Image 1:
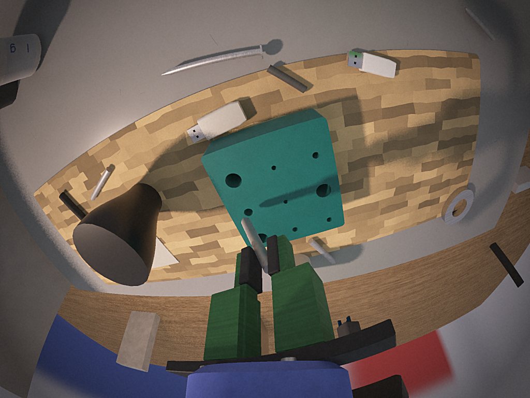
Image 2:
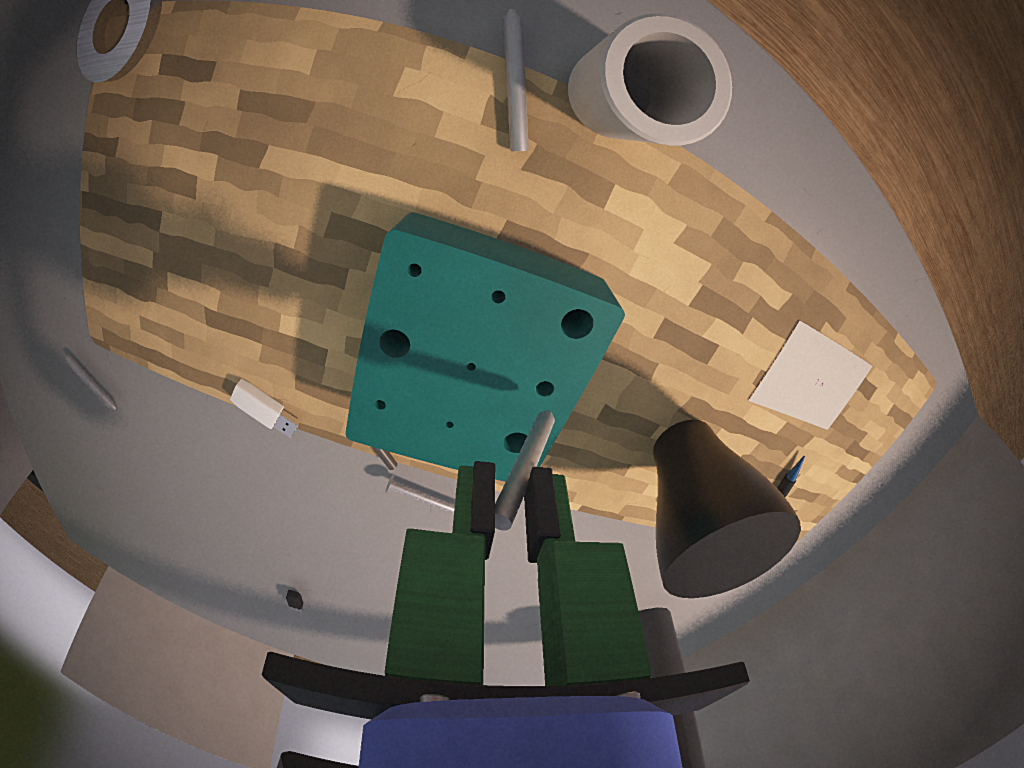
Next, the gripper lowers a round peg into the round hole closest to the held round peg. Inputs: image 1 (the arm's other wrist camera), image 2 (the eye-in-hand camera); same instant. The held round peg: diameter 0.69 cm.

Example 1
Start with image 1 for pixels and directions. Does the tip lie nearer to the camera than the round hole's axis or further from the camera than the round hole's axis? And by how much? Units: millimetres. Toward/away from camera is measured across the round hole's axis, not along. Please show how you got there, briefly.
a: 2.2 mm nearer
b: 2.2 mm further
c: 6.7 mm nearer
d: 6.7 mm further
Image 1: tip at (244, 218), round hole at (248, 212)
Image 2: tip at (548, 413), round hole at (544, 389)
Let g be the gap along the axis, d the offset away from image 1's camera, and s the offset to the right in image 1
s ≈ -2.8 mm
In image 1 it looks 5.0 mm out along the axis: 0.61 g + 0.79 d + 0.01 s = 5.0
In image 2 it looks 9.3 mm out along the axis: 0.58 g - 0.47 d - 0.67 s = 9.3
Solving: g = 11.0 mm, d = -2.2 mm
So: a
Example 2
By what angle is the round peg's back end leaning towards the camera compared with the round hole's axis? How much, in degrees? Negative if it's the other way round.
11
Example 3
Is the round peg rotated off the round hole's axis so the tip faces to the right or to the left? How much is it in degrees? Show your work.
Tip at (244, 218)
50 mm back along its center line: (266, 261)
If it were straight, that would be at (240, 274)
The difference has a component of 24.5 px to the right
At about 1.79 px/mm, that's 24.5 / 1.79 = 13.7 mm
Its back end leans asin(13.7 / 50) = 16° that way, so its tip points to the left
So: 16° left
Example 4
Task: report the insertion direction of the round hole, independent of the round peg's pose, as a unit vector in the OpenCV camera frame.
[-0.03, -0.56, 0.83]
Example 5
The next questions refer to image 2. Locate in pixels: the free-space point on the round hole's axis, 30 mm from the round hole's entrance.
(552, 439)
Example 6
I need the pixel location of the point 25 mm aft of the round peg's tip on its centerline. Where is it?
(530, 454)
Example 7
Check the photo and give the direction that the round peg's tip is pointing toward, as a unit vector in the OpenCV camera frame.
[0.30, -0.48, 0.82]
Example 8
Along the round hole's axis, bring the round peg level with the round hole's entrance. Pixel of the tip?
(545, 396)
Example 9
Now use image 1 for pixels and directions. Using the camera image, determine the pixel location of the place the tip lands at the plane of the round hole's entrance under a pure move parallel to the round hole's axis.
(245, 210)
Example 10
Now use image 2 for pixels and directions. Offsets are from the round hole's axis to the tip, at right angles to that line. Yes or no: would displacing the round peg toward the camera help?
Yes
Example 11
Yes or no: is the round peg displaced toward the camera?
No
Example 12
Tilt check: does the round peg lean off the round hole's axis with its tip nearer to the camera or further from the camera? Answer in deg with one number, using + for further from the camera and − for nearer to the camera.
7
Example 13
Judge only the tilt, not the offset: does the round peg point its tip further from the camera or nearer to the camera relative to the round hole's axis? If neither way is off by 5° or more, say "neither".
further
